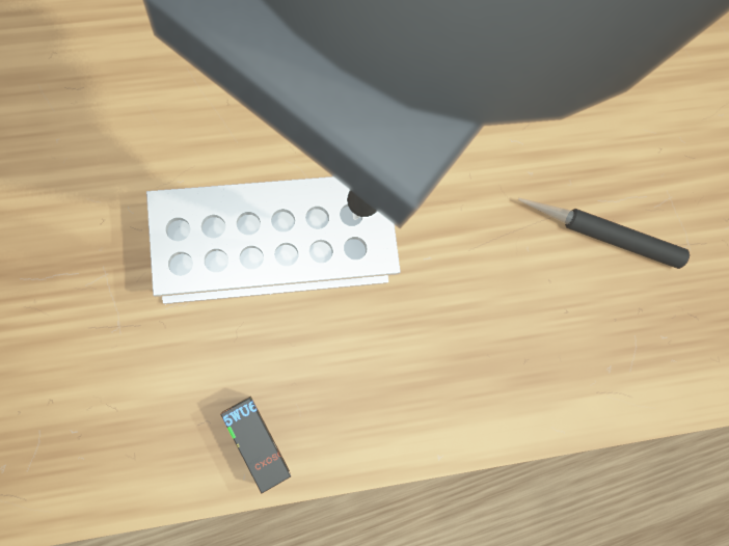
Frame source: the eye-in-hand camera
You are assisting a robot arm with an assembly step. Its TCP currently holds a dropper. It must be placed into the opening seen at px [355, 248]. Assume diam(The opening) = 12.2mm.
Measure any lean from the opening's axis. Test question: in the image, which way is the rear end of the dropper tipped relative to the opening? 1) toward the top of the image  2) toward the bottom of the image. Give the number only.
2
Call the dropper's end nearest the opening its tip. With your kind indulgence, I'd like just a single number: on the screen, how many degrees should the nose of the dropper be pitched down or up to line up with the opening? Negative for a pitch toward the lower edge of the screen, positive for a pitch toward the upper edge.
-3°
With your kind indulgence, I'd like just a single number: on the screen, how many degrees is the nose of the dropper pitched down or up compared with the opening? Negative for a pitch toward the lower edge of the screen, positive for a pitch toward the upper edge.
+3°
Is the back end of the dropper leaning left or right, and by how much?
Left, 2°
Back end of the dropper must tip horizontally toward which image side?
Right
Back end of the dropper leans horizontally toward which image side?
Left
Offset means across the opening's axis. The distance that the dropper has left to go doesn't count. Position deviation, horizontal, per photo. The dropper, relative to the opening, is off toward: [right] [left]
Left
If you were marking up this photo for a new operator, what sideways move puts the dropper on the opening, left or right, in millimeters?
Right, 9.4 mm
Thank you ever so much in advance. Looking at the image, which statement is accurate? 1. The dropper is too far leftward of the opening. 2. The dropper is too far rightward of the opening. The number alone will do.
1
